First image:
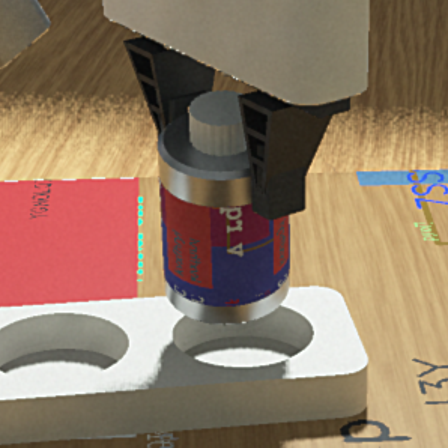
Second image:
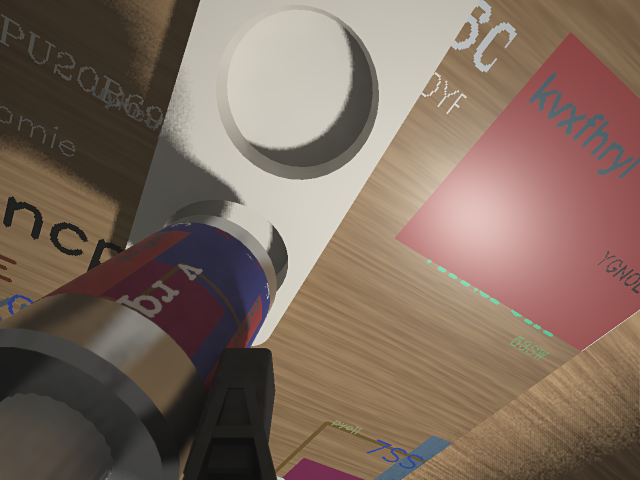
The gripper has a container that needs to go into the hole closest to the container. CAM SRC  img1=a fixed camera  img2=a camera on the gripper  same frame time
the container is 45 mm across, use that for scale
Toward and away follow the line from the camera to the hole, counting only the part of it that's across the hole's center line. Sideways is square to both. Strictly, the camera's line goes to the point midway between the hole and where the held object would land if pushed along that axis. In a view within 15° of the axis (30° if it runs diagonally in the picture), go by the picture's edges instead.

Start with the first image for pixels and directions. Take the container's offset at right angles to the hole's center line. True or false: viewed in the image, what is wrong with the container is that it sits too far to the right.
False
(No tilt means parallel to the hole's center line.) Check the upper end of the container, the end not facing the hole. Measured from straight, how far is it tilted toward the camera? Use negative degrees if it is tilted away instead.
12°
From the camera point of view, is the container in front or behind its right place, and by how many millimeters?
In front, 1 mm
